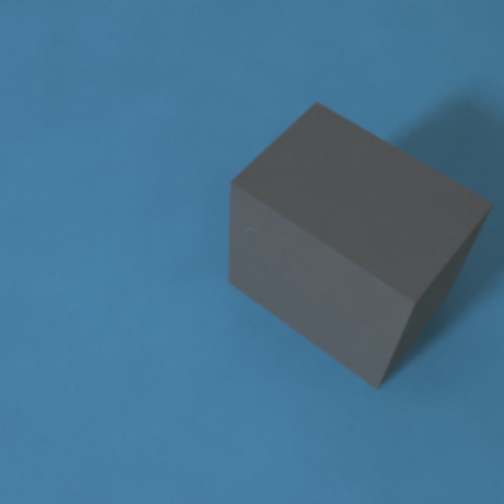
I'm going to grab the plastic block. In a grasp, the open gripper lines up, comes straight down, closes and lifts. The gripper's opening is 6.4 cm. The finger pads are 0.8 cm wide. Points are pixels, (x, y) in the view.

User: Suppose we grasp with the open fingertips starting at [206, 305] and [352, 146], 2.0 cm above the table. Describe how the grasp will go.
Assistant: It's held firmly, and lifts cleanly.
